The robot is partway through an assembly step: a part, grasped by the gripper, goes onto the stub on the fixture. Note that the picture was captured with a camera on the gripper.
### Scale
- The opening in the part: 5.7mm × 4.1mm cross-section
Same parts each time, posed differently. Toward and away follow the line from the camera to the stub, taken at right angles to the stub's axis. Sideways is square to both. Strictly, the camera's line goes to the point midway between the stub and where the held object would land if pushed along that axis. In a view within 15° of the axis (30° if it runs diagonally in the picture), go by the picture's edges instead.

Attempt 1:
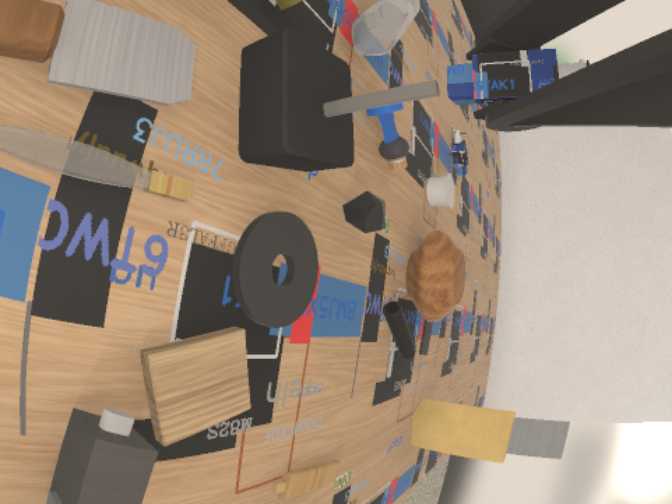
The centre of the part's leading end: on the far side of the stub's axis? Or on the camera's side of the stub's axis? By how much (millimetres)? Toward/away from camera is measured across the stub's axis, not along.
2.5 mm to the far side

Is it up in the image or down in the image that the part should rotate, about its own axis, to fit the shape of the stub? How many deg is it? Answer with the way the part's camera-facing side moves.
0°

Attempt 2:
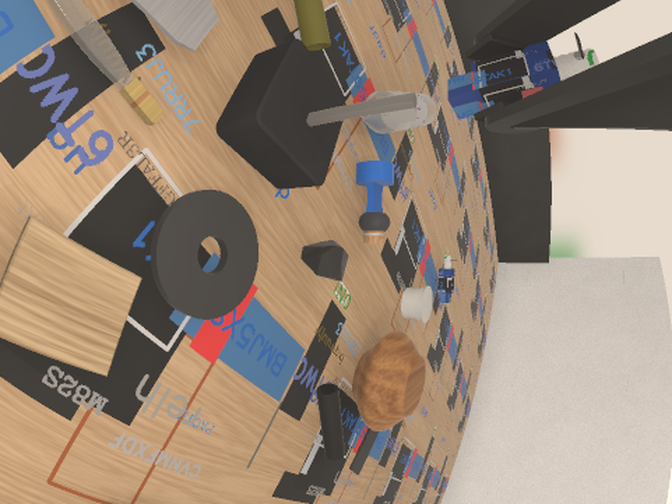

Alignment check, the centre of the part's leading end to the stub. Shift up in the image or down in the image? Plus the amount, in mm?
1.6 mm up

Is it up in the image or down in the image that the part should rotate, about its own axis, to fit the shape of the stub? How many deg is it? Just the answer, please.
3° down

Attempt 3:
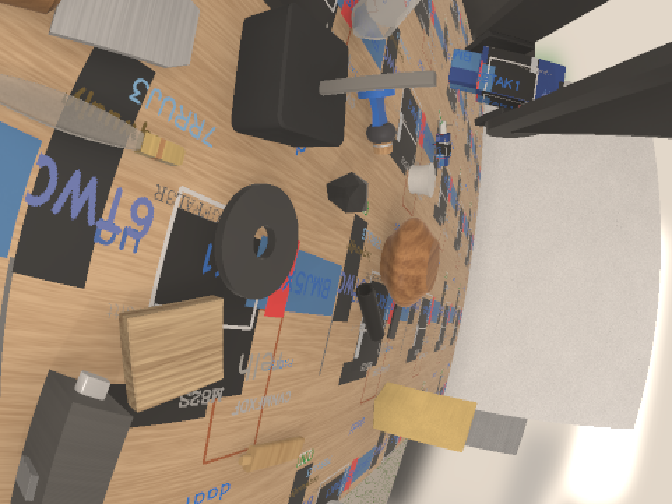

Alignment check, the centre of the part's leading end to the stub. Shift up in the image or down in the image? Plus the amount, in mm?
3.1 mm down

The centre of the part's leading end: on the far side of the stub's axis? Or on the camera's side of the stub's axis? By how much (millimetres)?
1.6 mm to the camera's side

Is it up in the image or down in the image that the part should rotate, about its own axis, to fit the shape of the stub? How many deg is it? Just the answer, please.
0°

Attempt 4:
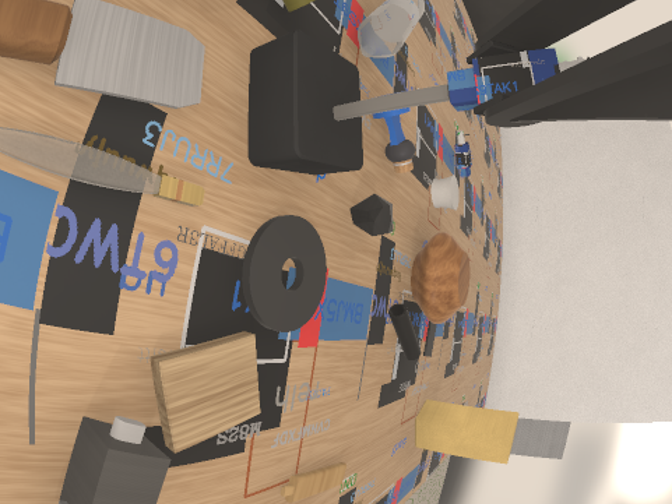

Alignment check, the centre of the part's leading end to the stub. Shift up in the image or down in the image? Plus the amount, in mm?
0.0 mm

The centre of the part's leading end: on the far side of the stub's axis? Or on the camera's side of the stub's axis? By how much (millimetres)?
0.0 mm

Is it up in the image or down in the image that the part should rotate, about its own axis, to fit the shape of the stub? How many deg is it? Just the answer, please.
0°
